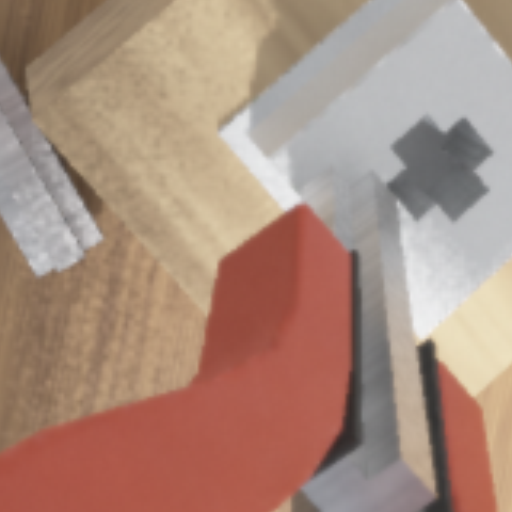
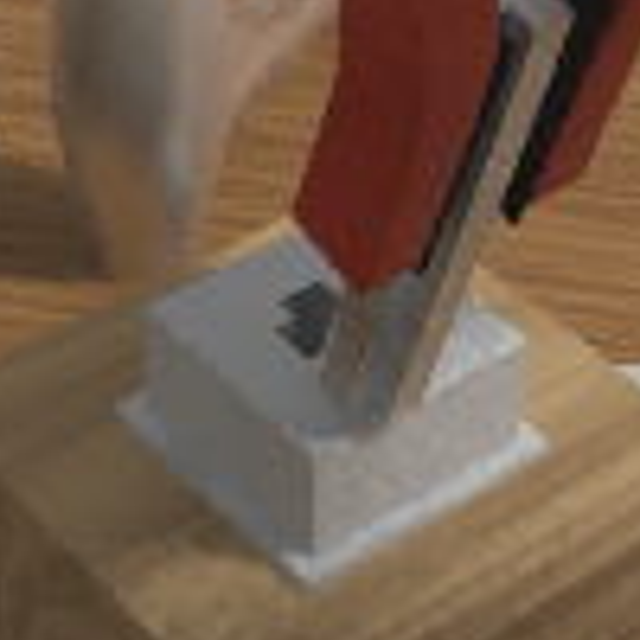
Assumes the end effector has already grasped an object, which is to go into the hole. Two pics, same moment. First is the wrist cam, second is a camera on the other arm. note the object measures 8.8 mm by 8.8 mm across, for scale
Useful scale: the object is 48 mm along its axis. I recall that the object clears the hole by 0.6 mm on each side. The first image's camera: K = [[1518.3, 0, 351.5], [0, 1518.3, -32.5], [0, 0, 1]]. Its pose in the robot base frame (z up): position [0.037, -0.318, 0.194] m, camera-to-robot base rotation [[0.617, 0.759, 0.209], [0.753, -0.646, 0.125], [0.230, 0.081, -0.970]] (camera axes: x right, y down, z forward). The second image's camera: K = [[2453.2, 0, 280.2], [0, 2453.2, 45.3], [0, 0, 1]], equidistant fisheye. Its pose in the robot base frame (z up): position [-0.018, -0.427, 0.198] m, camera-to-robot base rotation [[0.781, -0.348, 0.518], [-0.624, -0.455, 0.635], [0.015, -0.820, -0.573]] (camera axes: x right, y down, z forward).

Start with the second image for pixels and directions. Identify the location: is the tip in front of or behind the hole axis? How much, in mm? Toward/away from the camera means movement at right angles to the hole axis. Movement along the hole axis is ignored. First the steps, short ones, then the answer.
The second image: tip at [371, 376], hole at [334, 321]
The first image: tip at [346, 210], hole at [440, 168]
Let g be the gap along the axis, d the offset away from the second image's camera, and s the offset to the right in the second image
s ≈ 3.3 mm
In the second image it looks -4.5 mm out along the axis: 0.75 g + 0.66 d - 0.01 s = -4.5
In the first image it looks 8.3 mm across the axis (down is positive): -0.57 d + 0.82 s = 8.3
Solving: g = 2.7 mm, d = -9.8 mm
Answer: 9.8 mm in front

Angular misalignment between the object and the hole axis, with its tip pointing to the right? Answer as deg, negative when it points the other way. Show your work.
Tip at [371, 376]
30 mm back along its center line: [455, 144]
If it were straight, that would be at [386, 84]
The difference has a component of 70.6 px to the right
At about 13.35 px/mm, that's 70.6 / 13.35 = 5.3 mm
Its rear end leans asin(5.3 / 30) = 10° that way, so its tip points to the left
Answer: -10

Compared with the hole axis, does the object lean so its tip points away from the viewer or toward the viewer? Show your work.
Tip at [371, 376]
30 mm back along its center line: [455, 144]
If it were straight, that would be at [386, 84]
The difference has a component of 46.4 px toward the viewer
At about 7.94 px/mm, that's 46.4 / 7.94 = 5.8 mm
Its rear end leans asin(5.8 / 30) = 11° that way, so its tip points away from the viewer
Answer: Away
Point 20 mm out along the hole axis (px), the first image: [509, 218]
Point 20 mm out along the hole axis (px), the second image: [341, 137]
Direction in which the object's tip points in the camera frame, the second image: [-0.18, 0.67, 0.72]
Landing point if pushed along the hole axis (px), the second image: [370, 399]
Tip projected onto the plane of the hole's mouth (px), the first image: [340, 204]

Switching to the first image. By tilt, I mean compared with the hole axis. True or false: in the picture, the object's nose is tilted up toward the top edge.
True
